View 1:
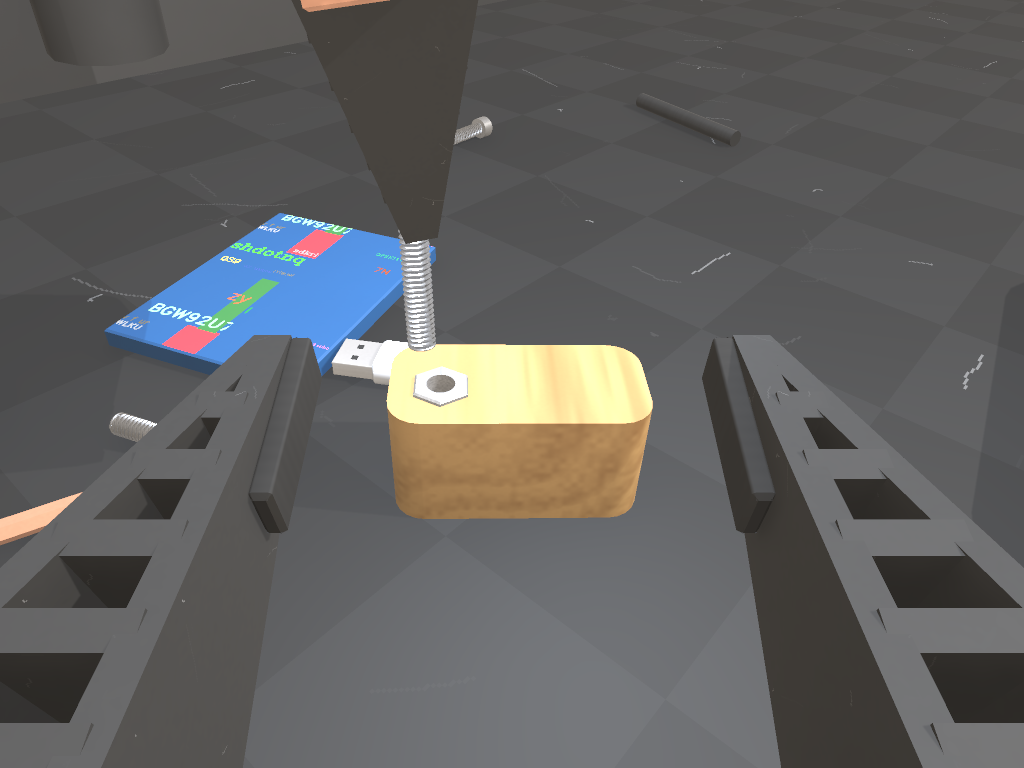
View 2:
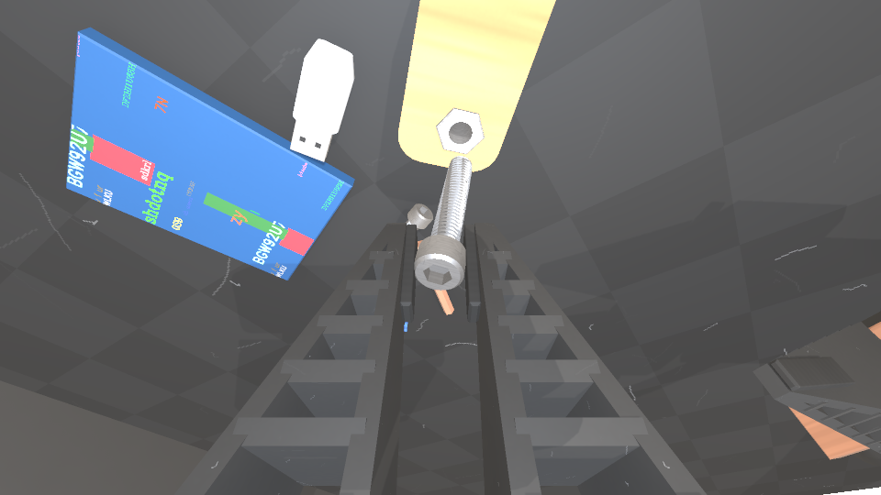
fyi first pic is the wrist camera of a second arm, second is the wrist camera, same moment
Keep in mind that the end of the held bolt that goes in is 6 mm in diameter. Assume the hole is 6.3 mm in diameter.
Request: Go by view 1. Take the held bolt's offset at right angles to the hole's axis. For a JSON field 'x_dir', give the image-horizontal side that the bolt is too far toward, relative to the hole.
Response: left

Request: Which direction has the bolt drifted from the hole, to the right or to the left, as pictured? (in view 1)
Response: It has drifted to the left.

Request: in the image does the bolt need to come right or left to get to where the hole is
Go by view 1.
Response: right

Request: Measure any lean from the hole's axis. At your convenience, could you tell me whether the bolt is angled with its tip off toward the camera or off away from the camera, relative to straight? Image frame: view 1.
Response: Toward
